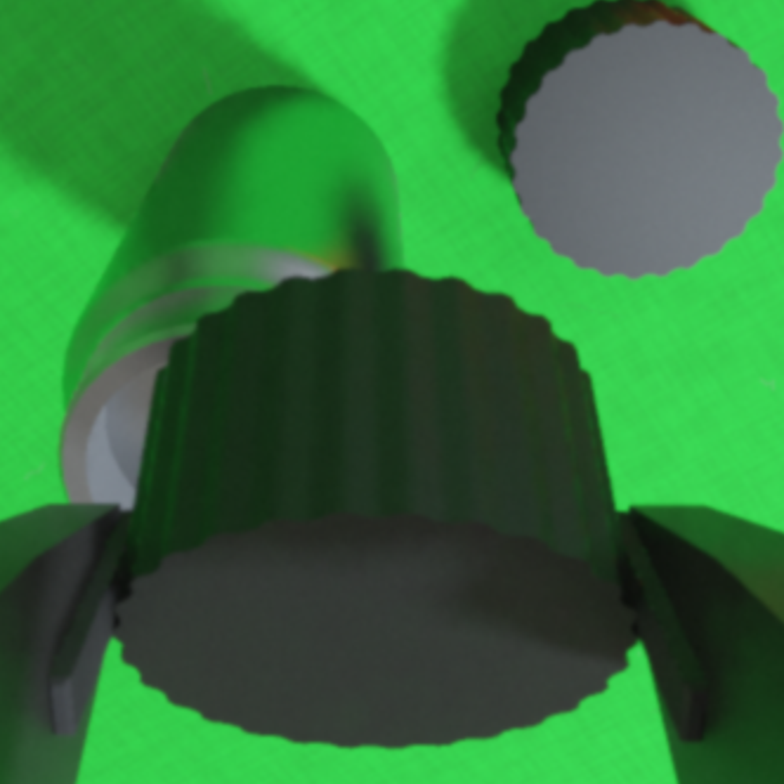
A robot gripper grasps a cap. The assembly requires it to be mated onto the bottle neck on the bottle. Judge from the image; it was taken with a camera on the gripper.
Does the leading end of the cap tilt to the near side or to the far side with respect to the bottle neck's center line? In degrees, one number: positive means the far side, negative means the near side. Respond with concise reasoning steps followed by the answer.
If it were straight, the cap would be seen about 32° from end-on
It's seen about 54° from end-on
Its tail end leans 54 - 32 = 22° to the far side, so its leading end points to the near side
Answer: -22
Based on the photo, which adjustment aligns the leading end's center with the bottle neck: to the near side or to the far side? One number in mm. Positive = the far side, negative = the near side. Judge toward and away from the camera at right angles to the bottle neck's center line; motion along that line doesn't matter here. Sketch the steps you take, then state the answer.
Leading end at [371, 420], bottle neck at [222, 475]
Gap along the axis ≈ 10.9 mm
Pushed straight on, it lands at [370, 367]
Its miss has a component of 123.5 px to the near side
Scale that way ≈ 7.59 px/mm
Offset = 123.5 / 7.59 = 16.3 mm
Answer: +16.3
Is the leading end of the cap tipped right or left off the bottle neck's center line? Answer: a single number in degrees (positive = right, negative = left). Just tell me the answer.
-3
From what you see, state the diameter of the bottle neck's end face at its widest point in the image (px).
322 px
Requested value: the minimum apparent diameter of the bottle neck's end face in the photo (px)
267 px
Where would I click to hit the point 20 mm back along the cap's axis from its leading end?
[372, 605]
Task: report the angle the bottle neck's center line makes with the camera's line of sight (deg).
35°
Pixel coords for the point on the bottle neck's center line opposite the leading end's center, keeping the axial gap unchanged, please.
[210, 535]
